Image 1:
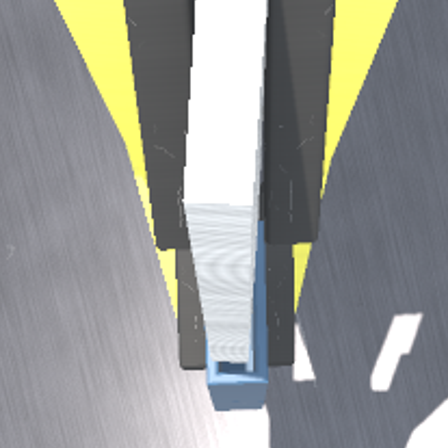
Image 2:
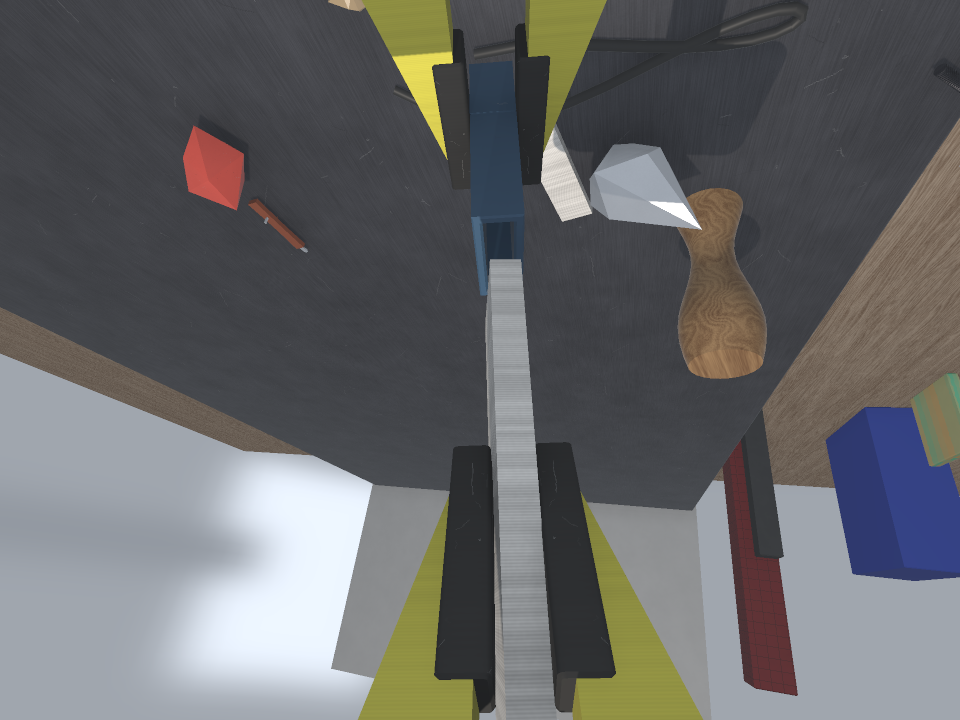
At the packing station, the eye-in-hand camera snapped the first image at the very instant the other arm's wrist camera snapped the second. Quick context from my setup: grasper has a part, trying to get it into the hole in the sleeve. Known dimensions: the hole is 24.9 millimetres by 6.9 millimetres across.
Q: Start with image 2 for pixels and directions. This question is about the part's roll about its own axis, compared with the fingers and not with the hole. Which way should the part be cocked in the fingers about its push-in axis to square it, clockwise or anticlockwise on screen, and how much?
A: anticlockwise, 6°
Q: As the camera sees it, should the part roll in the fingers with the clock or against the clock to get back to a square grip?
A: against the clock
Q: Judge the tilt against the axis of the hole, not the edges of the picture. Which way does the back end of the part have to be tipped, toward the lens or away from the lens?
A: Away from the lens
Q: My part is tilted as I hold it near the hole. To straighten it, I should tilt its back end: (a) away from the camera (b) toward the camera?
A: a
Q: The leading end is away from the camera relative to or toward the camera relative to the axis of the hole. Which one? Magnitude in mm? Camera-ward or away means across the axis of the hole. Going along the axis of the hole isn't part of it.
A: 0 mm
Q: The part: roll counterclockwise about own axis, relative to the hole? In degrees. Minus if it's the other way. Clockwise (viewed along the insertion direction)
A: -6
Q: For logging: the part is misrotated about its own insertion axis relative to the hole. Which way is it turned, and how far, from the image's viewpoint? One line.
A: clockwise 6 degrees
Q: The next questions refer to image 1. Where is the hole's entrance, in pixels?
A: (235, 303)
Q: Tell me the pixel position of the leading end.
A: (234, 291)
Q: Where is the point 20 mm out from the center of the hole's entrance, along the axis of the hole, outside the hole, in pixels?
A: (234, 279)
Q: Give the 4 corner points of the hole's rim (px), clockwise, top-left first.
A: (214, 235), (251, 233), (255, 370), (218, 371)
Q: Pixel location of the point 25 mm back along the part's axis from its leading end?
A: (232, 249)
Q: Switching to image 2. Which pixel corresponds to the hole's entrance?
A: (499, 260)
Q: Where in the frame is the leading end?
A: (501, 294)
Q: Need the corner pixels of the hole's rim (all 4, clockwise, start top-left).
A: (482, 225), (513, 223), (514, 289), (488, 290)
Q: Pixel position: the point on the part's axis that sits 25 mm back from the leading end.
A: (506, 391)
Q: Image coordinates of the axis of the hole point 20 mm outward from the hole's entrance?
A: (503, 332)
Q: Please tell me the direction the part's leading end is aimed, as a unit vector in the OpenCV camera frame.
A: [-0.02, -0.87, 0.48]
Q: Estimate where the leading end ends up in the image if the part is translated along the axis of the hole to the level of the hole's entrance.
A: (499, 260)
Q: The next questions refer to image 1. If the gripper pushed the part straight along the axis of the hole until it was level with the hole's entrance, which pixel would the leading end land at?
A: (234, 302)
